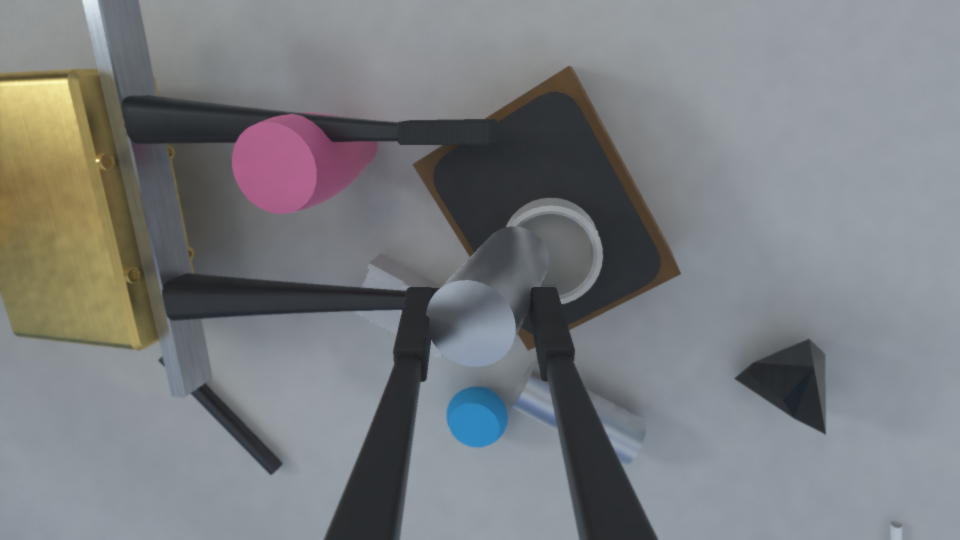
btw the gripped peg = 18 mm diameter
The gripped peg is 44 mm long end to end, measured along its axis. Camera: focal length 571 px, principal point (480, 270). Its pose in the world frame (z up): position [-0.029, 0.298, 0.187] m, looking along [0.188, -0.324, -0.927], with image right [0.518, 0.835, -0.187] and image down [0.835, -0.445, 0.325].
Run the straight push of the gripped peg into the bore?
No. Swing the gripped peg's back end 8.0° right, pivoting on its leading end. Move the gripped peg 9 mm right. Then push it straight in.
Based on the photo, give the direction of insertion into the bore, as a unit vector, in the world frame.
[0.00, -0.08, -1.00]
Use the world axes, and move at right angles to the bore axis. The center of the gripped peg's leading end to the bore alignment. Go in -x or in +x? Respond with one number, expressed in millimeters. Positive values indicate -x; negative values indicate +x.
-5
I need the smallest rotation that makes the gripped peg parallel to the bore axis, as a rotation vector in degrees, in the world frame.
[-8, 3, 0]
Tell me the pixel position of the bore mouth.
(550, 256)
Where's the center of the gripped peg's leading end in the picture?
(515, 259)
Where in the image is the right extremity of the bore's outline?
(593, 261)
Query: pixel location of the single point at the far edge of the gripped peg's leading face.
(512, 291)
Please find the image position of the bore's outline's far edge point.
(545, 297)
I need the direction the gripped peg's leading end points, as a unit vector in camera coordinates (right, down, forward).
[0.25, -0.30, 0.92]
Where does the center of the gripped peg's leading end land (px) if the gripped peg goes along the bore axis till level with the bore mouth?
(515, 256)
